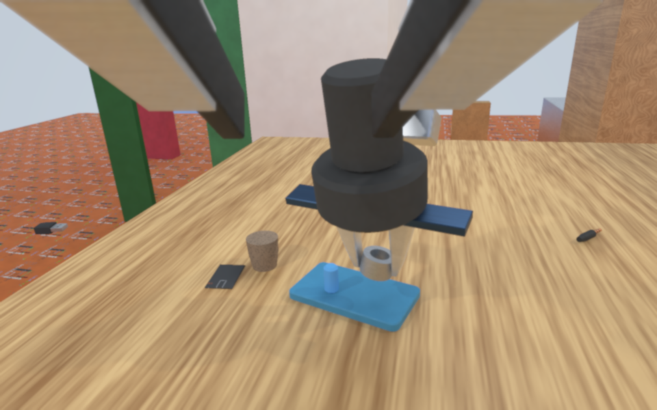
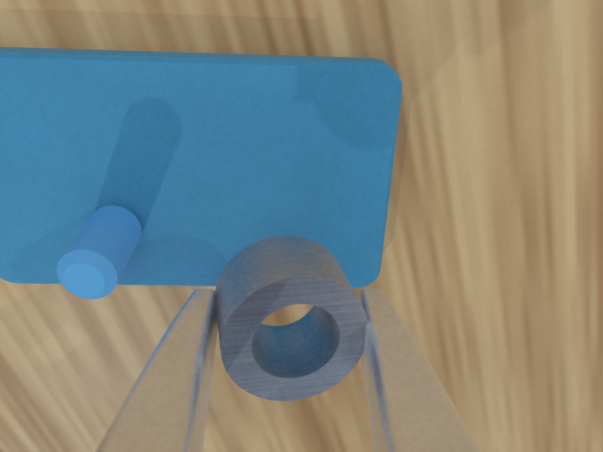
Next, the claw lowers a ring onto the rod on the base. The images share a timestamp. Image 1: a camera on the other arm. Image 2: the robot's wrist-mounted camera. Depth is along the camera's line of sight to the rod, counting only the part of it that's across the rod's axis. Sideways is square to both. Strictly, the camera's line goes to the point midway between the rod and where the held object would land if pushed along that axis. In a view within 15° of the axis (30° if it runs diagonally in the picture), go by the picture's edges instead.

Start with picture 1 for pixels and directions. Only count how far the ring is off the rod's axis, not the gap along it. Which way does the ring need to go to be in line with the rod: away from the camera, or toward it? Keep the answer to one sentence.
It needs to go away from the camera.
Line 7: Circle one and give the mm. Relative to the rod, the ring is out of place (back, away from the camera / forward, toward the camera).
Forward, toward the camera, 15.9 mm
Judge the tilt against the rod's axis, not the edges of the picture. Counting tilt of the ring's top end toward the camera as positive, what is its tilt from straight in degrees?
2°
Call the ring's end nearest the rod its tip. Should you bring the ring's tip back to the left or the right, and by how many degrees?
The right, 11°
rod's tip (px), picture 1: (330, 265)
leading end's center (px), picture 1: (375, 271)
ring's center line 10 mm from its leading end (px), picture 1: (378, 259)
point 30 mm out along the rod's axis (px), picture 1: (329, 229)
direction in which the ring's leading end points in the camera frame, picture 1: [-0.15, 0.90, 0.41]
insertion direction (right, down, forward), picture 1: [0.04, 0.93, 0.37]
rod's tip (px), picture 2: (83, 280)
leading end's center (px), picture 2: (280, 293)
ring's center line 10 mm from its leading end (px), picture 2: (291, 325)
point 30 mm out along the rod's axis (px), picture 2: (7, 406)
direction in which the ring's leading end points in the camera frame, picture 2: [-0.21, -0.41, 0.89]
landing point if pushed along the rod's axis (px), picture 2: (280, 280)
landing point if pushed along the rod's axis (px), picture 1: (375, 276)
